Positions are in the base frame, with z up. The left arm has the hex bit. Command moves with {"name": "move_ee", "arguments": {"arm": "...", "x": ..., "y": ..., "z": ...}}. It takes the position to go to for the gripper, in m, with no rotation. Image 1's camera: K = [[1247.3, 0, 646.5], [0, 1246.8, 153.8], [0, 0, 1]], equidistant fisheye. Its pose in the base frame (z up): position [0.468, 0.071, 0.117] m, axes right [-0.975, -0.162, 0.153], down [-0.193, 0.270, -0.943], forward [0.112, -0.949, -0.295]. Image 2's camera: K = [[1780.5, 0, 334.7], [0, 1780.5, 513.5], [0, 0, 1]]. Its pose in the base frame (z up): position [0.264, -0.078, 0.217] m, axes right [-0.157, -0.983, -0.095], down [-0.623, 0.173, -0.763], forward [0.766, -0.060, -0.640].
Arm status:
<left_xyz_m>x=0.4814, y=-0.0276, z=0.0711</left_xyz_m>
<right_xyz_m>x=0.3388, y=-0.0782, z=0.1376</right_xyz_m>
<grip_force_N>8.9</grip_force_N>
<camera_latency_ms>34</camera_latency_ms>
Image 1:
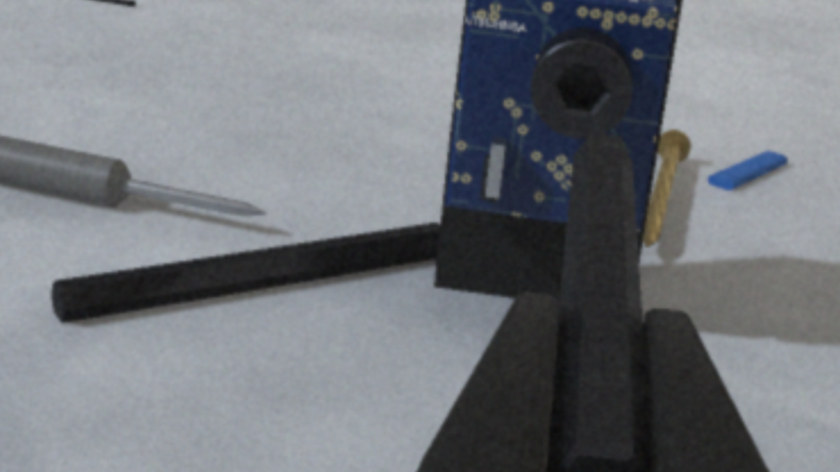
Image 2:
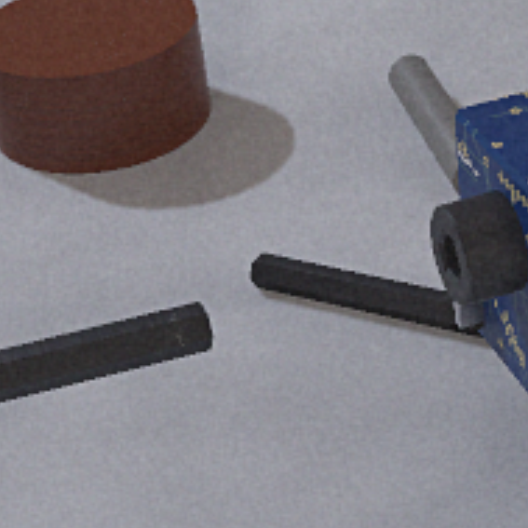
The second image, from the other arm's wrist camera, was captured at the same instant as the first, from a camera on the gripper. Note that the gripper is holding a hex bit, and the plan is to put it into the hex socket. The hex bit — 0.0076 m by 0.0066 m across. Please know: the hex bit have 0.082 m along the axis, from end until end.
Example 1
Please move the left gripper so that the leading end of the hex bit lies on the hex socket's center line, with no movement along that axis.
{"name": "move_ee", "arguments": {"arm": "left", "x": 0.4848, "y": -0.0269, "z": 0.0688}}
